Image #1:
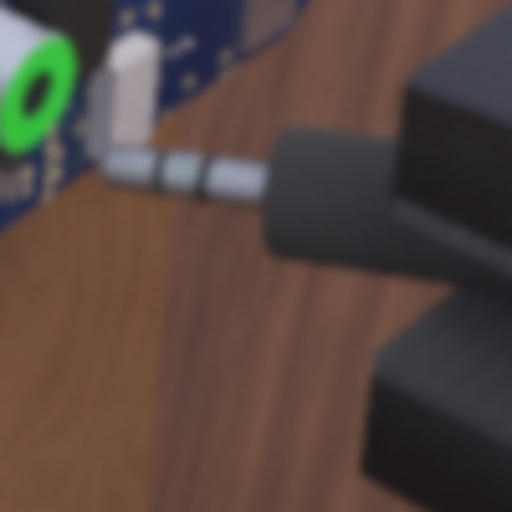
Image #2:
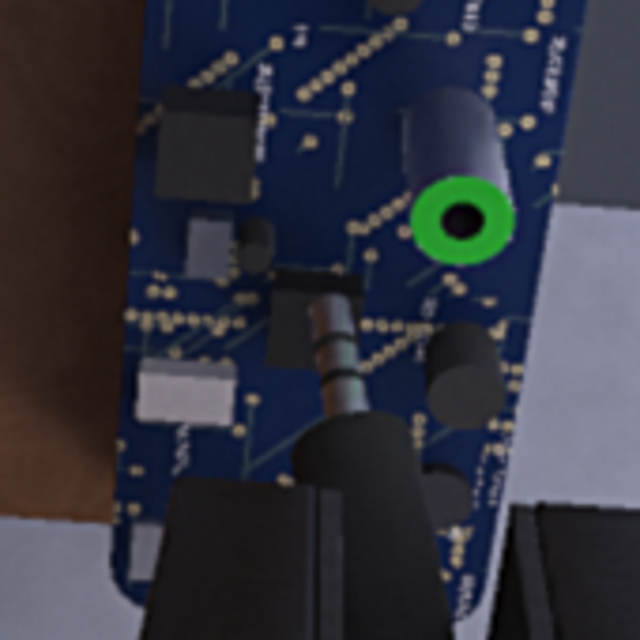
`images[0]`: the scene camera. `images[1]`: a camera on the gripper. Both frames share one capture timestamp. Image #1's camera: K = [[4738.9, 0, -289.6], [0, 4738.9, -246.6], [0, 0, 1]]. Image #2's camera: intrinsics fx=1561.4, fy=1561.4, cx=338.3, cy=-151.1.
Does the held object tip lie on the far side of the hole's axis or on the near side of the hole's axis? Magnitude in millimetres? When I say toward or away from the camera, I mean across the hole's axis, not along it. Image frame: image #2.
far side, 7 mm
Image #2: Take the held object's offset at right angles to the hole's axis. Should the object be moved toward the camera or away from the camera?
toward the camera
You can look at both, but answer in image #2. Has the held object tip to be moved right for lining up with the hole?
yes
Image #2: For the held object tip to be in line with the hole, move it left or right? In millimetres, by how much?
right, 12 mm
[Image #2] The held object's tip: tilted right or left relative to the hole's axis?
left
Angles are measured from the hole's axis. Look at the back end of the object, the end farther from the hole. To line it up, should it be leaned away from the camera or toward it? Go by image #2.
Toward it
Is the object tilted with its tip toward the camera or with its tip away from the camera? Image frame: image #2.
It's tilted 16° with its tip toward the camera.
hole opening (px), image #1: (36, 94)
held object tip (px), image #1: (107, 164)
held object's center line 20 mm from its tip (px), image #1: (362, 203)
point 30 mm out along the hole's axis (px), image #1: (381, 262)
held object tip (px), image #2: (328, 303)
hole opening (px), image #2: (462, 220)
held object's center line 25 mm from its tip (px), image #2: (375, 582)
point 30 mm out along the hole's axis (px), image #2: (500, 479)
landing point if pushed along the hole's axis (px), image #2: (328, 299)
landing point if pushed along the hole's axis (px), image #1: (101, 162)
